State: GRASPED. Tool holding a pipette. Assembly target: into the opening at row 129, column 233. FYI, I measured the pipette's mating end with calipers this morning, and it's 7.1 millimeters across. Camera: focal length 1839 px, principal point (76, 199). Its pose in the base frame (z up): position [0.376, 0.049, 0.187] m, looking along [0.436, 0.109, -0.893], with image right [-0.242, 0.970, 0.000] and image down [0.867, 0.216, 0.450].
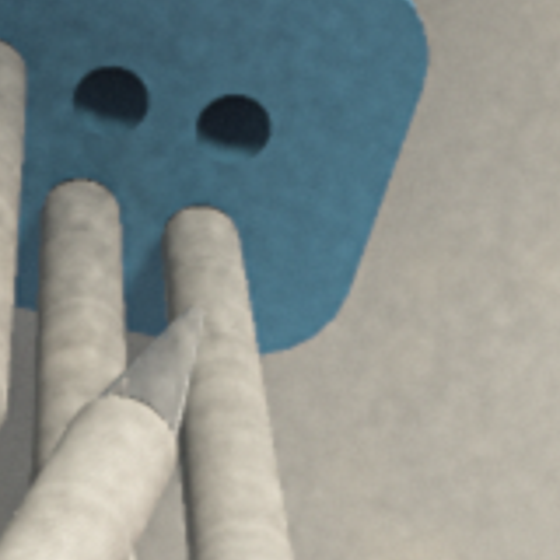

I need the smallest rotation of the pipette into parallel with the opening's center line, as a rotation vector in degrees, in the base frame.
[-18, -4, 0]
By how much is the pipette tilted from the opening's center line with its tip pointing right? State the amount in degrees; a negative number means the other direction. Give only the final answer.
18.3
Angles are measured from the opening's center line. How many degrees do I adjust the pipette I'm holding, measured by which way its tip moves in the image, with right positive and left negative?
-18.3°
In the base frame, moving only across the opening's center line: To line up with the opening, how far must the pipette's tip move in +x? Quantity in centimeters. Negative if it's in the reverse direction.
0.04
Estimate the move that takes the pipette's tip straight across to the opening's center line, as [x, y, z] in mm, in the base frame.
[0.4, 6.4, 0.0]
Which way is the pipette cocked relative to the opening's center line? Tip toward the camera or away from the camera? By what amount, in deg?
3.2 degrees away
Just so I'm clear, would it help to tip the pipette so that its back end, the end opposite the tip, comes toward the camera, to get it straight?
No
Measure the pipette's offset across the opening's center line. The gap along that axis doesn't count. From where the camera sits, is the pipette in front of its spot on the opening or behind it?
in front
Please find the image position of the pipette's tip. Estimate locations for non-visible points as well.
(195, 313)
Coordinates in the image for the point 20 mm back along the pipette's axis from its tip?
(120, 448)
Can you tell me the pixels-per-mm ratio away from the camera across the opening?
9.1
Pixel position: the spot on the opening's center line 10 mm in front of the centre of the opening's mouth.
(241, 173)
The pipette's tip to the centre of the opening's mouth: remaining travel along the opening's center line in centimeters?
3.97 cm
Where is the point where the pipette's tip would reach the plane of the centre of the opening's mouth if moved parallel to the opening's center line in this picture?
(172, 110)
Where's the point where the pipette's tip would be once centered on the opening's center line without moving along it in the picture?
(270, 334)
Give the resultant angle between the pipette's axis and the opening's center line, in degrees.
18.6
